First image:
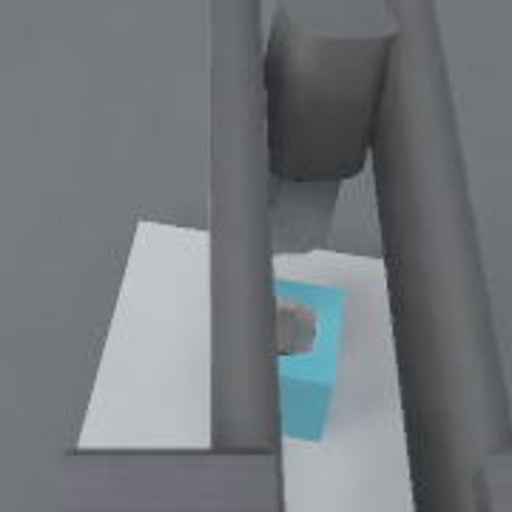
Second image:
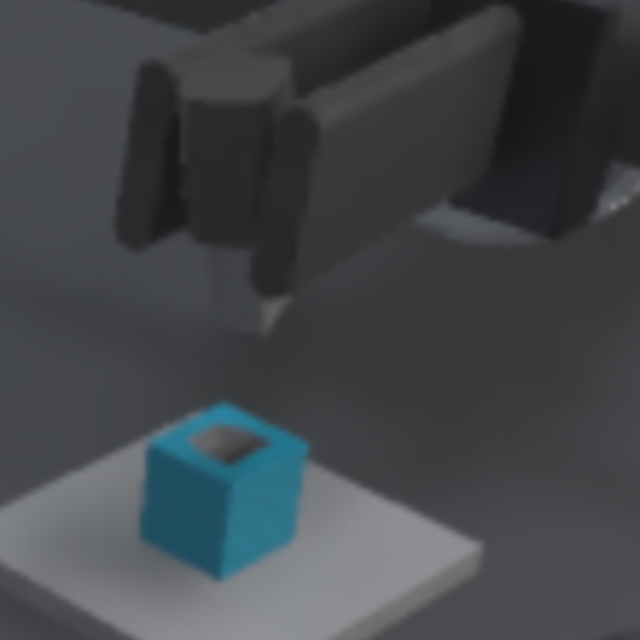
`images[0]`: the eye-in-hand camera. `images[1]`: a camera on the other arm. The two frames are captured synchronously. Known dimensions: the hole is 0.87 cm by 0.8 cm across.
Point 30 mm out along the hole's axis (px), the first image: (309, 169)
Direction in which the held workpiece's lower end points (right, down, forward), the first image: [-0.12, 0.81, 0.58]
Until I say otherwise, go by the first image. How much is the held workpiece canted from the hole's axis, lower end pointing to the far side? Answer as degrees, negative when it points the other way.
-11
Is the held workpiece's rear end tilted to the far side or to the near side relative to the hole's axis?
Far side
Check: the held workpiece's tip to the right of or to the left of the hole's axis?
Left
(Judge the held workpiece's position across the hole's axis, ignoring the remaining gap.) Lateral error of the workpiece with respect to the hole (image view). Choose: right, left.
Left
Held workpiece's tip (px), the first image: (288, 232)
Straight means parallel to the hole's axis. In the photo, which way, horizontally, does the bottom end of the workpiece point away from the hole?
Left
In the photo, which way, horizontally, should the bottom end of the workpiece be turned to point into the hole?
Right
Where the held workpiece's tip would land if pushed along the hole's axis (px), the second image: (232, 447)
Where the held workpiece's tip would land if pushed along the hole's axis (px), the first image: (275, 321)
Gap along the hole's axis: 18 mm
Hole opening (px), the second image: (227, 442)
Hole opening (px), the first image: (284, 326)
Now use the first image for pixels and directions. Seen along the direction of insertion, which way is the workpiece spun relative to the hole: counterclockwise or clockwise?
It's spun counterclockwise.
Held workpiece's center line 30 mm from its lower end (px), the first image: (337, 11)
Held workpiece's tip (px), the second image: (248, 314)
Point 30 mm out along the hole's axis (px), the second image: (254, 215)
